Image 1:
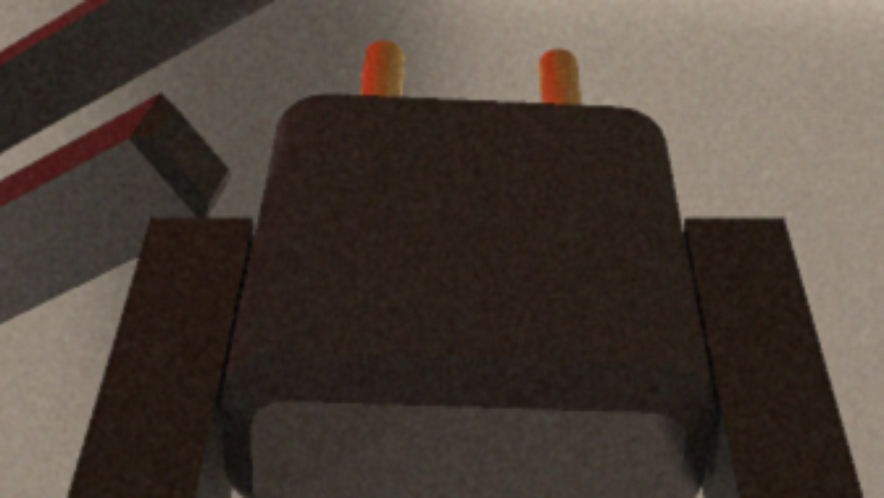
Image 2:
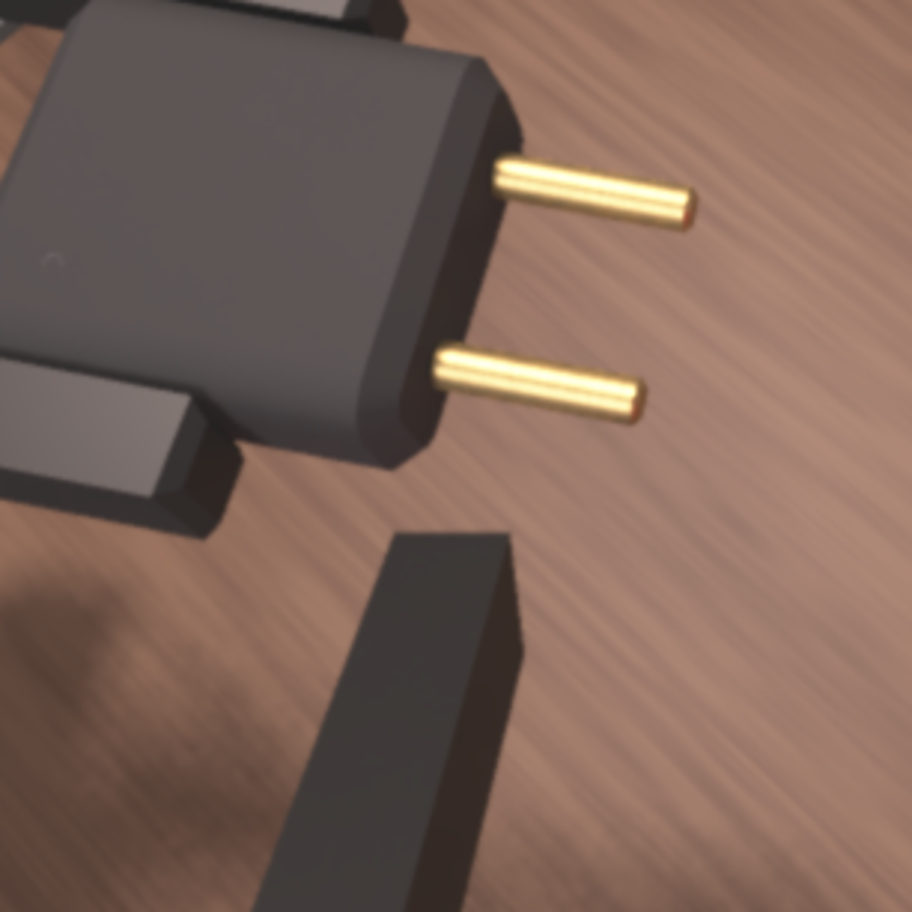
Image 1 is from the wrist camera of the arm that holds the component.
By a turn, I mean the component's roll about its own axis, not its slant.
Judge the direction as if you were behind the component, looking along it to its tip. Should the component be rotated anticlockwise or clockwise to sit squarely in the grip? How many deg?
anticlockwise, 3°
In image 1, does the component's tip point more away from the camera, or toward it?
away
